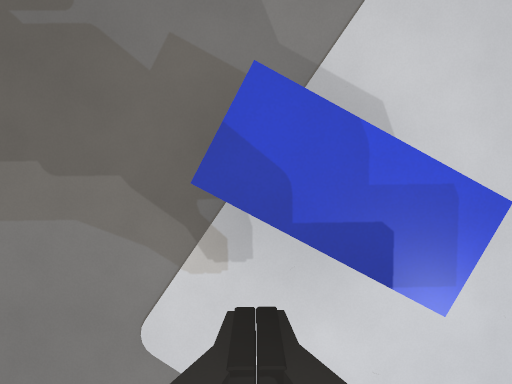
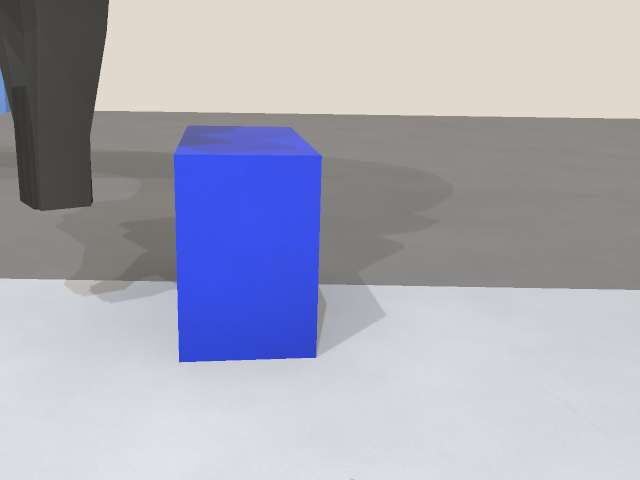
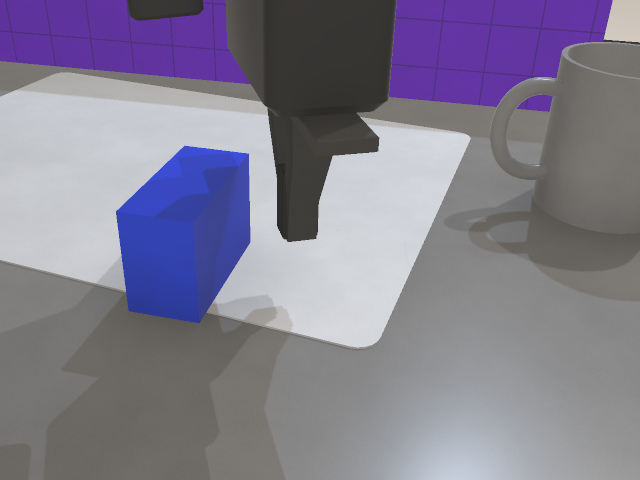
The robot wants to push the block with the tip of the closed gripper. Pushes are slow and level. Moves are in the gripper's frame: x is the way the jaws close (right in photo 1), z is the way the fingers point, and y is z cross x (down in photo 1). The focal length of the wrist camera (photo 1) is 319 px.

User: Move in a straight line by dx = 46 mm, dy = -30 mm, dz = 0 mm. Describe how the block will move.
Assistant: It slides, and turns counterclockwise by about 30° (seen from above).

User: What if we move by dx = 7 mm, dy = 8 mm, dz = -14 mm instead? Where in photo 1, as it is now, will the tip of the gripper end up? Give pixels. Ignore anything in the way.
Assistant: (282, 382)

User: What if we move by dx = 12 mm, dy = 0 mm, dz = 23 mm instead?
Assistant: (286, 301)

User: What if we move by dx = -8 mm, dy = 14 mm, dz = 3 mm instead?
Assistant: (232, 366)
